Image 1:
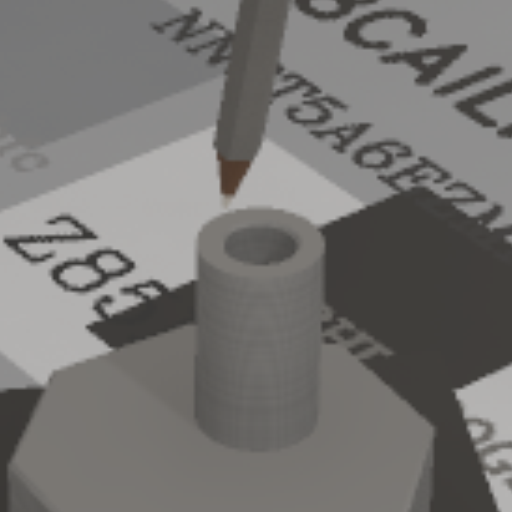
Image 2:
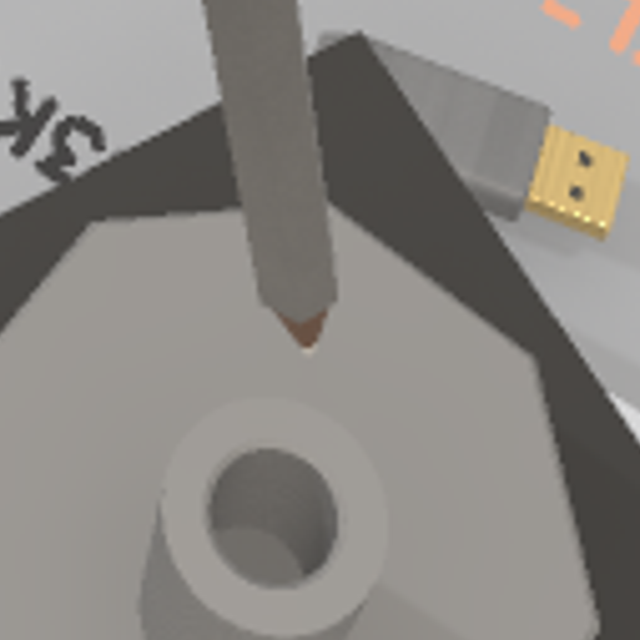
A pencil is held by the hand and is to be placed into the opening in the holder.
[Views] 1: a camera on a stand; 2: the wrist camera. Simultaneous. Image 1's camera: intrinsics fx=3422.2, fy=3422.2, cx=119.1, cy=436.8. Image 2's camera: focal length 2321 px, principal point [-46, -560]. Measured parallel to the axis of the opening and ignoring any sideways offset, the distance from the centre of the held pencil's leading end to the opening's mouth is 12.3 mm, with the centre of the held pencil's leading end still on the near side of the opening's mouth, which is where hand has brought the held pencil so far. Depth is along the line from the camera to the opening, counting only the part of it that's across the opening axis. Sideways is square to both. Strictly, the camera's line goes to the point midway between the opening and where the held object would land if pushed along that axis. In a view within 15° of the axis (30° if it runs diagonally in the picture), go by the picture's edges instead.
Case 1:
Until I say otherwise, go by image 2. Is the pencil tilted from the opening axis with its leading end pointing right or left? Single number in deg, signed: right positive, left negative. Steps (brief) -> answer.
Leading end at [309, 351]
50 mm back along its center line: [256, 36]
If it were straight, that would be at [389, 113]
The difference has a component of 152.1 px left
At about 14.0 px/mm, that's 152.1 / 14.0 = 10.9 mm
Its top leans asin(10.9 / 50) = 13° that way, so its leading end points right
Final answer: 13
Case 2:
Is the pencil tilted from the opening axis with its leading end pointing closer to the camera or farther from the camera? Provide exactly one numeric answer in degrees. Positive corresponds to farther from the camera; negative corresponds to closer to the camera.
-3
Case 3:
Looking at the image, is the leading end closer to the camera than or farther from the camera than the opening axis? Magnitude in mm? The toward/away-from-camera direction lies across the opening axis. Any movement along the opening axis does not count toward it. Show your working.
Image 2: leading end at [309, 351], opening at [274, 513]
Image 1: leading end at [225, 206], opening at [260, 242]
Let g be the gap along the axis, d the offset away from image 2's camera, and s the offset to the right in image 2
s ≈ -1.7 mm
In image 2 it looks 13.4 mm out along the axis: 0.29 g + 0.96 d + 0.01 s = 13.4
In image 1 it looks 5.4 mm out along the axis: 0.83 g - 0.41 d + 0.36 s = 5.4
Solving: g = 12.3 mm, d = 10.3 mm
Final answer: 10.3 mm farther
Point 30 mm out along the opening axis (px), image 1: [263, 78]
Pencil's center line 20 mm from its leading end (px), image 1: [244, 110]
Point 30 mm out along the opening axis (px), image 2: [313, 404]
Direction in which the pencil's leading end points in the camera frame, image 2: [0.18, 0.73, 0.66]
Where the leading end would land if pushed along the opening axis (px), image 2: [294, 397]
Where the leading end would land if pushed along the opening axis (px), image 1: [224, 273]
